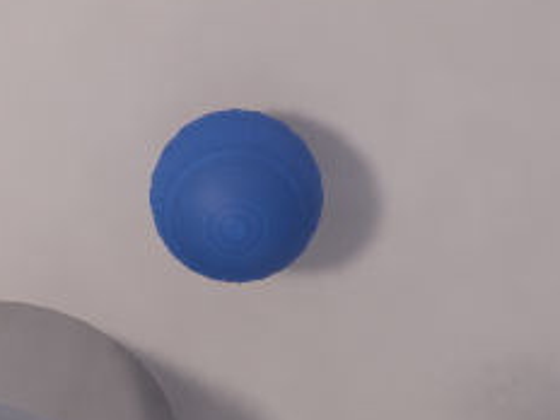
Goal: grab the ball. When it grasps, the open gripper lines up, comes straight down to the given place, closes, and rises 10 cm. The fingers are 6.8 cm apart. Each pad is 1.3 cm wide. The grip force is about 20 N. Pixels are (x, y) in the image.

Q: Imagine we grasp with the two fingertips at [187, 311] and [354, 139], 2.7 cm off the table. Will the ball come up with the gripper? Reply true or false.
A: true
